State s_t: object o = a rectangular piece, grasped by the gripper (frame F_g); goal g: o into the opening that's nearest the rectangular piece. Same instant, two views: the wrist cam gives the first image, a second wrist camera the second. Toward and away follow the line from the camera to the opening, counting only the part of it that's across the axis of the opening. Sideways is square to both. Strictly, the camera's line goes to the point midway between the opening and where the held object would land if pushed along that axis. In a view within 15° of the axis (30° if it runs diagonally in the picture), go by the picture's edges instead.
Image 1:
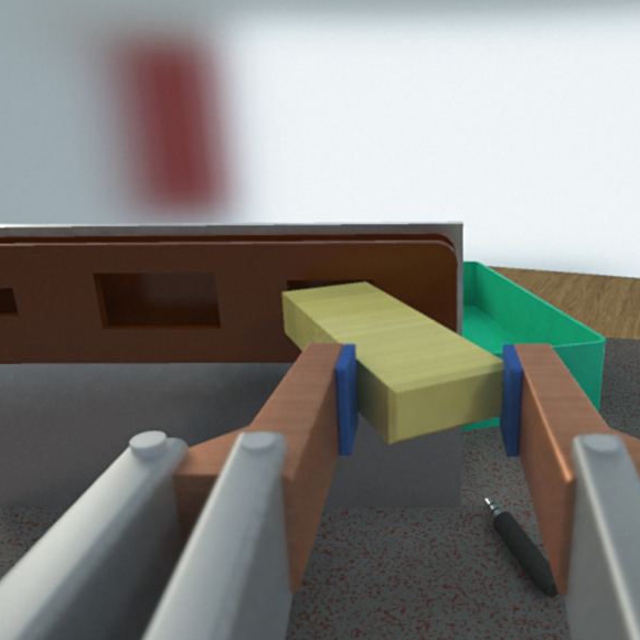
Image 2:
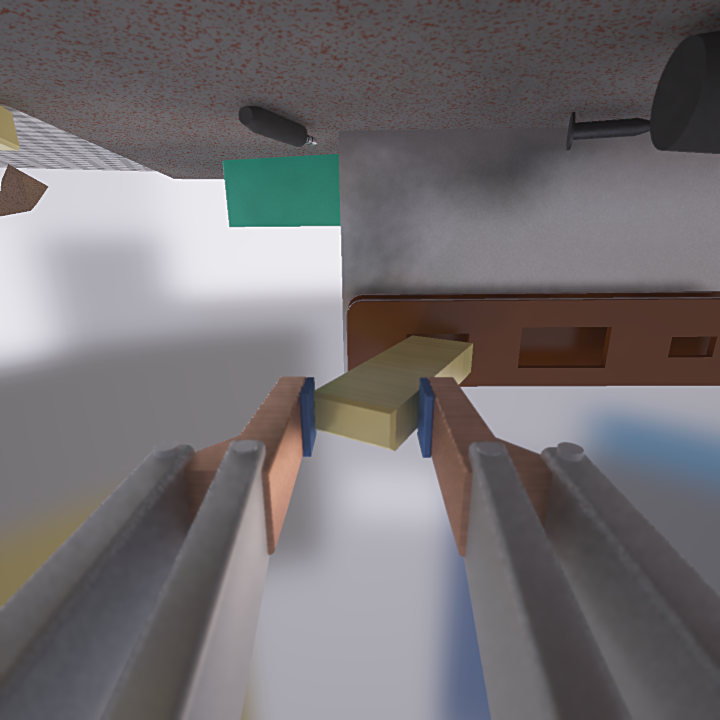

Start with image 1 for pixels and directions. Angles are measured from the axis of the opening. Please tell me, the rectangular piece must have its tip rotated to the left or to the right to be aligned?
To the right.
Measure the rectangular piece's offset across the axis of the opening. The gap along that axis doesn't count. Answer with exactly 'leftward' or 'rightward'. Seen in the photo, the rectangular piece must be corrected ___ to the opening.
rightward
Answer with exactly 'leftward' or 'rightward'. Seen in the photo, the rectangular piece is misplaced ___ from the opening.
leftward
